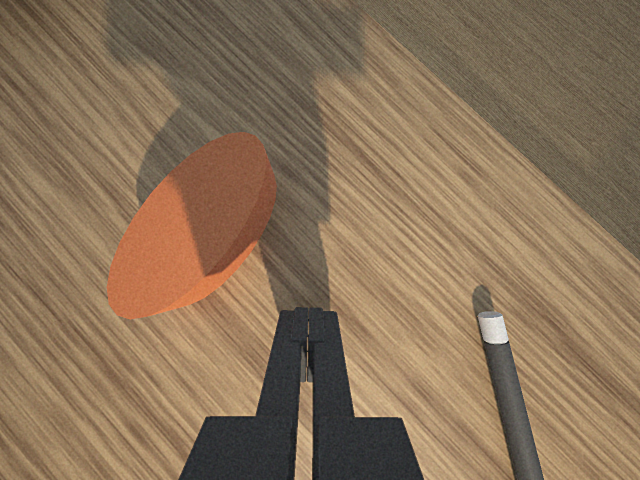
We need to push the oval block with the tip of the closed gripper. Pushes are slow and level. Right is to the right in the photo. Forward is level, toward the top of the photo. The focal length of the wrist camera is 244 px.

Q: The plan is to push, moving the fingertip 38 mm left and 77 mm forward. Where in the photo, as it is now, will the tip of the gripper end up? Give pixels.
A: [233, 168]

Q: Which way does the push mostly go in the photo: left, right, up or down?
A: up

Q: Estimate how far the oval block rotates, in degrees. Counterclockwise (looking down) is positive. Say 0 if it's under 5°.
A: 40

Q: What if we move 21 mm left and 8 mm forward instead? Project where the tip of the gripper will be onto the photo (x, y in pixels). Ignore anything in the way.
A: [262, 309]

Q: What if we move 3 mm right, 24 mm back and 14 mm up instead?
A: [314, 394]

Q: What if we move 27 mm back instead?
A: [307, 387]
